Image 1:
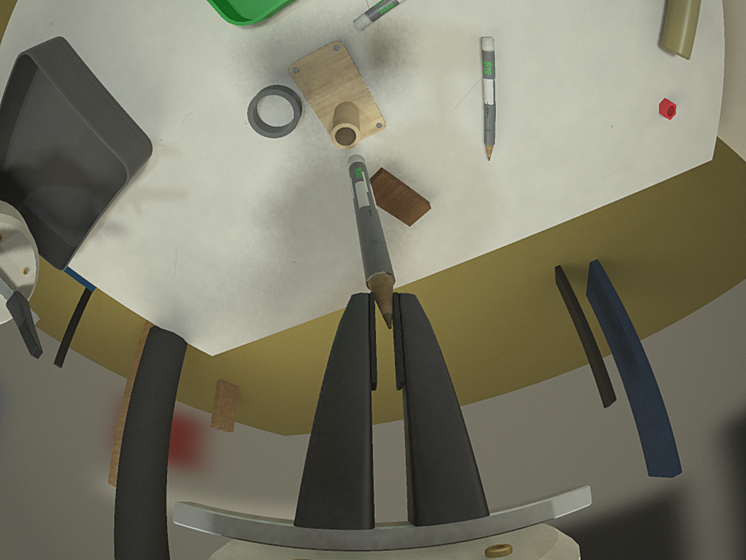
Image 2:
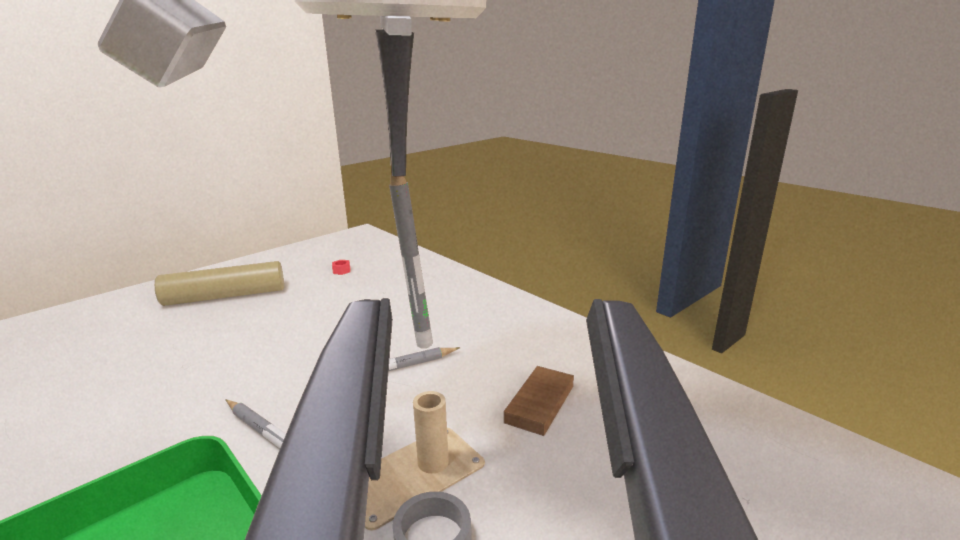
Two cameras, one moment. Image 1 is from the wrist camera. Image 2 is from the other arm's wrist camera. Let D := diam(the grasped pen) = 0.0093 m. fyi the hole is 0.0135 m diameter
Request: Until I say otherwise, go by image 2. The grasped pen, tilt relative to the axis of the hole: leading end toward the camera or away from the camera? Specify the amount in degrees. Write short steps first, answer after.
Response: If it were straight, the grasped pen would be seen about 59° from end-on
It's seen about 63° from end-on
Its tail end leans 63 - 59 = 4° away from the camera, so its leading end points toward the camera
Answer: 4 deg toward
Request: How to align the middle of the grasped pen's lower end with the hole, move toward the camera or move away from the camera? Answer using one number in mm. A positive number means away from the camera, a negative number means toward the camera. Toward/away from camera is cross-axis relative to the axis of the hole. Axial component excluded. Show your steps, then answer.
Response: Image 2: leading end at (425, 345), hole at (429, 400)
Image 1: leading end at (355, 161), hole at (345, 136)
Let g be the gap along the axis, d the offset away from image 2's camera, and s the offset to the right in image 2
s ≈ -0.2 mm
In image 2 it looks 30.2 mm out along the axis: 0.8 g + 0.6 d = 30.2
In image 1 it looks 6.1 mm across the axis (right is positive): 1.0 d - 0.01 s = 6.1
Solving: g = 33.2 mm, d = 6.1 mm
Answer: -6.1
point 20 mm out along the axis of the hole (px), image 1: (345, 150)
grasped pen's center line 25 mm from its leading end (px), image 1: (360, 182)
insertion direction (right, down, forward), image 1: [-0.06, -0.78, 0.63]
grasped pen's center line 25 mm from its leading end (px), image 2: (418, 304)
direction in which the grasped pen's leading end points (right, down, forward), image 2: [0.11, 0.93, 0.36]
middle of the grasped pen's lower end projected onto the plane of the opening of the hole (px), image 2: (428, 394)
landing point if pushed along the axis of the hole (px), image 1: (355, 136)
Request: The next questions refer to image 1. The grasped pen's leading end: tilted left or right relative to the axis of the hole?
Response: left
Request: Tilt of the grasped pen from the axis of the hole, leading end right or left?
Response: left
